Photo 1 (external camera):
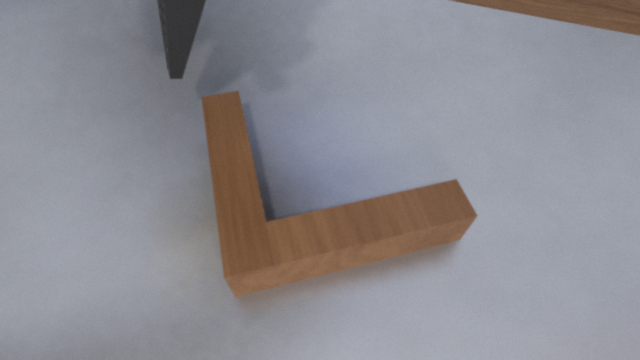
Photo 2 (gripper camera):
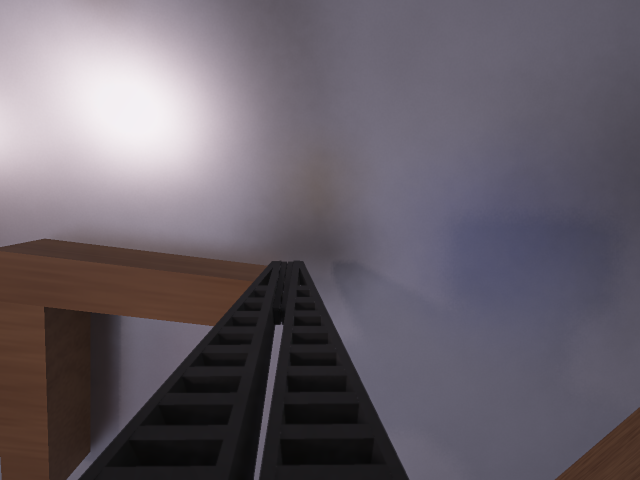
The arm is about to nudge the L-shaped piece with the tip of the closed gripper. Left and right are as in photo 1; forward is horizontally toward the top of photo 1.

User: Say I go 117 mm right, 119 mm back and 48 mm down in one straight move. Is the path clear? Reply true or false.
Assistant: false
